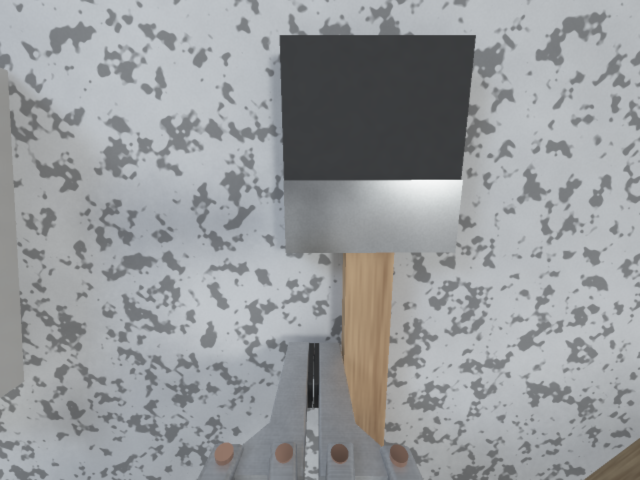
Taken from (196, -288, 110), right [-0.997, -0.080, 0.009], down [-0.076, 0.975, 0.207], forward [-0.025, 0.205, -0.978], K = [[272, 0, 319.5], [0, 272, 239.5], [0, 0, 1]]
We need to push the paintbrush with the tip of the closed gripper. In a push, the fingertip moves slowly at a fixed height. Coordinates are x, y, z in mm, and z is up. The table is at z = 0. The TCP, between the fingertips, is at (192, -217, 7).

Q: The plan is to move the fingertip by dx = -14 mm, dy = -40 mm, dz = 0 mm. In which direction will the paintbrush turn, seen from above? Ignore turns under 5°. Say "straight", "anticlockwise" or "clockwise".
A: anticlockwise
